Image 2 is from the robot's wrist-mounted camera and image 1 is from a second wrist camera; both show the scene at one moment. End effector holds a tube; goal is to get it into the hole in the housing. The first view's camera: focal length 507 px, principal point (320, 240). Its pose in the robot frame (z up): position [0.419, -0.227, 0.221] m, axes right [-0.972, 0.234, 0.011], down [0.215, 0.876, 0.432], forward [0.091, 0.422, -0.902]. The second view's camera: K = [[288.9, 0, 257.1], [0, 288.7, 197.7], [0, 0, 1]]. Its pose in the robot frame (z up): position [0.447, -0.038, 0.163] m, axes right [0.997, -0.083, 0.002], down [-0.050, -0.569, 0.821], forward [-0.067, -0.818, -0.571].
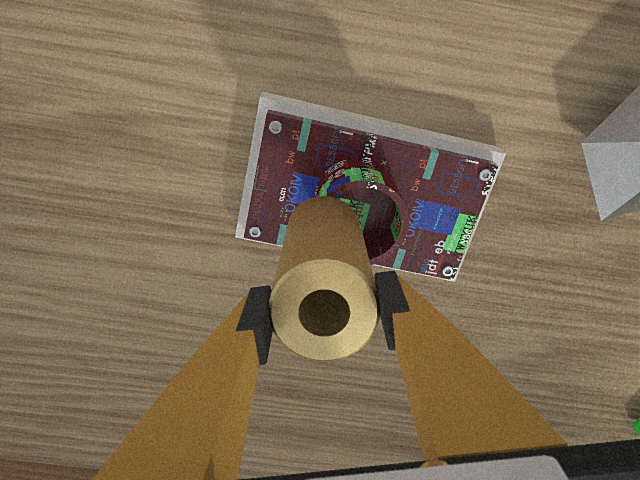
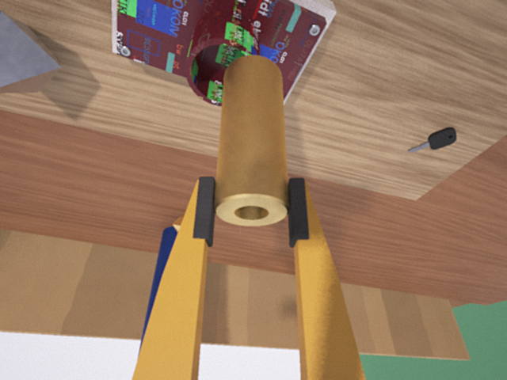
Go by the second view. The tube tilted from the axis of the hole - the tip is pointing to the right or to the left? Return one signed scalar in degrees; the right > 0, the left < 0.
-1
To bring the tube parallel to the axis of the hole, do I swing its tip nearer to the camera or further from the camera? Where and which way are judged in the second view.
further
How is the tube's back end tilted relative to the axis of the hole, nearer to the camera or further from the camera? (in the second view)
further
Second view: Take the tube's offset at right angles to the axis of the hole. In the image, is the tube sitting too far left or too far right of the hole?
Right
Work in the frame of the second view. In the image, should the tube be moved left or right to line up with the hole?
Left
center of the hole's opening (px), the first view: (361, 224)
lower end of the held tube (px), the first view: (323, 232)
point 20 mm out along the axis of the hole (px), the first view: (365, 244)
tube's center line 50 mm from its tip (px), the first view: (324, 273)
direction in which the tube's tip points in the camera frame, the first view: [0.01, -0.30, 0.95]
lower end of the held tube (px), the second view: (253, 80)
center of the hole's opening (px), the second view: (222, 76)
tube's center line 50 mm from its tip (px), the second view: (252, 153)
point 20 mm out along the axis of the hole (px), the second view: (220, 98)
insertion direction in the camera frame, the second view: [0.00, -0.82, 0.57]
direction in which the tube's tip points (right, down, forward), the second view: [0.00, -0.89, 0.45]
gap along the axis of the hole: 3 mm
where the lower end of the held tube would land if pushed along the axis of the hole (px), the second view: (253, 77)
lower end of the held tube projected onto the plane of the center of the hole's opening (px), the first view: (323, 229)
